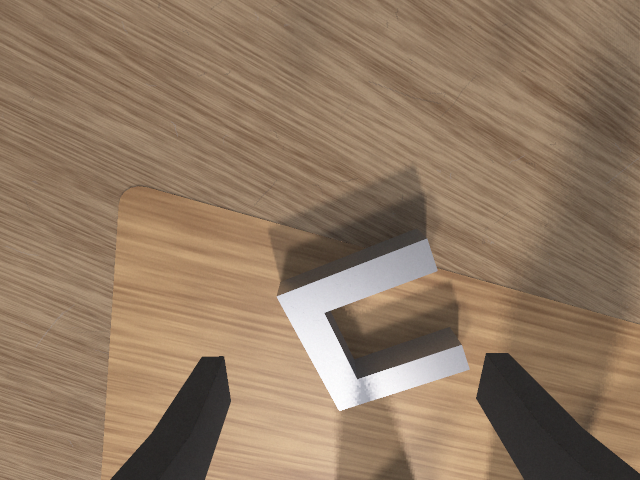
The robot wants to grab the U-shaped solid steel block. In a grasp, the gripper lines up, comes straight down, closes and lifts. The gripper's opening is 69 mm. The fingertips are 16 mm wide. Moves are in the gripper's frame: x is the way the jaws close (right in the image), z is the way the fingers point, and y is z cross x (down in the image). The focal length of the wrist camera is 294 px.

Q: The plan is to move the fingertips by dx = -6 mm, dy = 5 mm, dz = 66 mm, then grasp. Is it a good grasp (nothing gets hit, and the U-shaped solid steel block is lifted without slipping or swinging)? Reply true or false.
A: false
